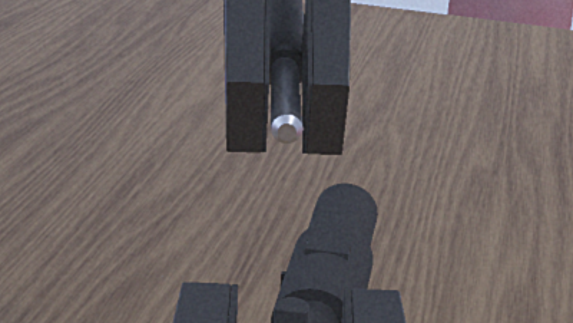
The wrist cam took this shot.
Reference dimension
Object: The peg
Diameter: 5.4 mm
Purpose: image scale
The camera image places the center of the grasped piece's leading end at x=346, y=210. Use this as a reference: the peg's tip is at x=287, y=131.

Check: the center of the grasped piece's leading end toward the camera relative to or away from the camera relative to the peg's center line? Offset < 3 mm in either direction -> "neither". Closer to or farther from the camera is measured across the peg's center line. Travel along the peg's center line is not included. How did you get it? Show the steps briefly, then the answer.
Leading end at x=346, y=210, peg at x=287, y=131
Gap along the axis ≈ 27.8 mm
Pushed straight on, it lands at x=337, y=133
Its miss has a component of 5.9 px away from the camera
Scale that way ≈ 5.41 px/mm
Offset = 5.9 / 5.41 = 1.1 mm
So: neither
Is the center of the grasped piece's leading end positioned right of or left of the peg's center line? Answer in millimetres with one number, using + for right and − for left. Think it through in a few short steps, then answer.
Leading end at x=346, y=210, peg at x=287, y=131
Gap along the axis ≈ 27.8 mm
Pushed straight on, it lands at x=337, y=133
Its miss has a component of 50.3 px right
Scale that way ≈ 5.93 px/mm
Offset = 50.3 / 5.93 = 8.5 mm
So: 8.5
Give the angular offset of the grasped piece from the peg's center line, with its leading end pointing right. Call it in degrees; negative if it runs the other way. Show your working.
Leading end at x=346, y=210
30 mm back along its center line: x=316, y=314
If it were straight, that would be at x=359, y=316
The difference has a component of 42.1 px left
At about 7.55 px/mm, that's 42.1 / 7.55 = 5.6 mm
Its back end leans asin(5.6 / 30) = 11° that way, so its leading end points right
So: 11
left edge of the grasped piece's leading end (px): x=315, y=210
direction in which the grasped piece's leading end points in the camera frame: [0.17, -0.46, 0.87]
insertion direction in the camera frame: [-0.02, -0.47, 0.88]
